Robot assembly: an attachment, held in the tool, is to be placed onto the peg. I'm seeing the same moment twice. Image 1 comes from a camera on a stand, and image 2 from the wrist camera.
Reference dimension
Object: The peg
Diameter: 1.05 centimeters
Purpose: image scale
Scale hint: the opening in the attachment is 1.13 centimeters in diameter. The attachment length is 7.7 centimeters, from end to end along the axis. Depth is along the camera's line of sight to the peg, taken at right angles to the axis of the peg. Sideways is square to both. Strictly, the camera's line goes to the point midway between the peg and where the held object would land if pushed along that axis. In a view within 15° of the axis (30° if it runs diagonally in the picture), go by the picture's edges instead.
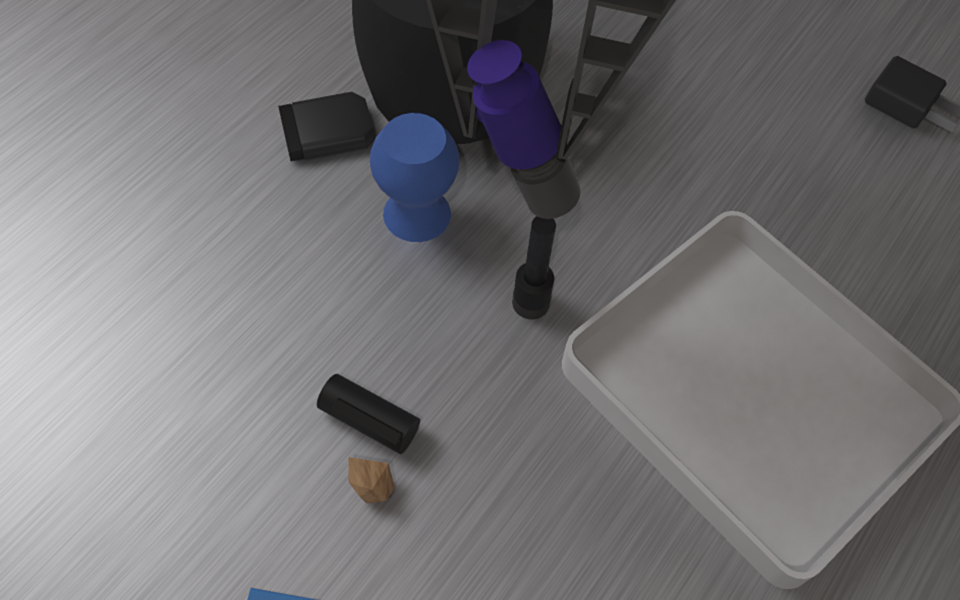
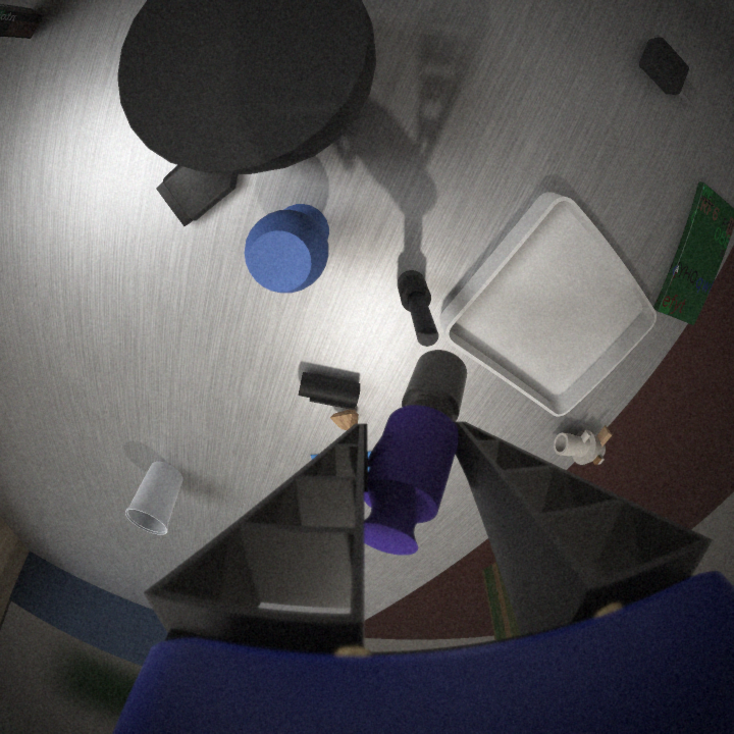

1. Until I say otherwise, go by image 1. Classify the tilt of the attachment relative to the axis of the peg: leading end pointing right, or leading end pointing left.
Right
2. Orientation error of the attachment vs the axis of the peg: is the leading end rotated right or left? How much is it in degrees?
20.4 degrees right
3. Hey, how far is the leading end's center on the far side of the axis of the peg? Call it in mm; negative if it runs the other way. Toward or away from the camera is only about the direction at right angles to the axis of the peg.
-2.4
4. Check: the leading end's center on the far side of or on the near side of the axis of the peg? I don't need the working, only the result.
Near side
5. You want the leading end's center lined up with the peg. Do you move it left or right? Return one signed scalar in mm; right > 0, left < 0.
-2.0
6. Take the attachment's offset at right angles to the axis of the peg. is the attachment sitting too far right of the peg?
yes
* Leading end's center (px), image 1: (553, 196)
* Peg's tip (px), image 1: (543, 224)
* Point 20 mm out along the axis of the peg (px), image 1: (548, 197)
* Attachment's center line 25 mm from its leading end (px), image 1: (536, 157)
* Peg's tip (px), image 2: (427, 336)
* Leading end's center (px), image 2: (441, 371)
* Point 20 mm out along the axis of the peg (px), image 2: (435, 360)
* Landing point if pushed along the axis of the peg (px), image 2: (432, 340)
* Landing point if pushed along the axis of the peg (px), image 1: (547, 230)
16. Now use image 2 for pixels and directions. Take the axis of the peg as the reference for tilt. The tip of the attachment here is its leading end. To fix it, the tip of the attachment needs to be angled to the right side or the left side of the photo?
It needs to be angled to the left side.
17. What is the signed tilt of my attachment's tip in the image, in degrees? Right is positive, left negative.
20.2°
